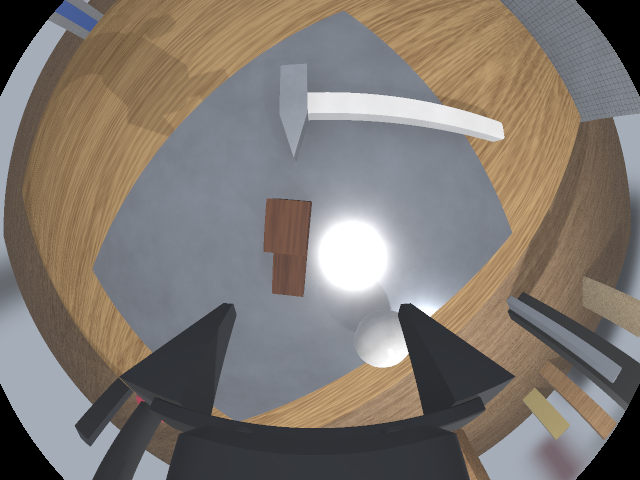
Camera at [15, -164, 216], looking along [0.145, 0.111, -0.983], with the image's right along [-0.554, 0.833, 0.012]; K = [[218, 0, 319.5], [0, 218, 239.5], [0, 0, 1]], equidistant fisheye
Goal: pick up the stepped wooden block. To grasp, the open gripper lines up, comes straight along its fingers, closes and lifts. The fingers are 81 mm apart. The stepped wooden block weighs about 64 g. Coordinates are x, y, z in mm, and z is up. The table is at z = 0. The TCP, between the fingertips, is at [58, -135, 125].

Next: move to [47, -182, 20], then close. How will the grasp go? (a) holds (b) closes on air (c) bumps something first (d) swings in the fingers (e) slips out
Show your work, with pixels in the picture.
Open fingertips: [238, 218] and [325, 218]
Their height above the table: 20 mm
Way in: clear.
The fingers overlap it by 42 mm from their tips.
Width at the pads: 32 mm
Once gripped, the pads press on it head-on.
Weight: about 64 g
Center of mass: [290, 237]
The pads can hold that.
Answer: a
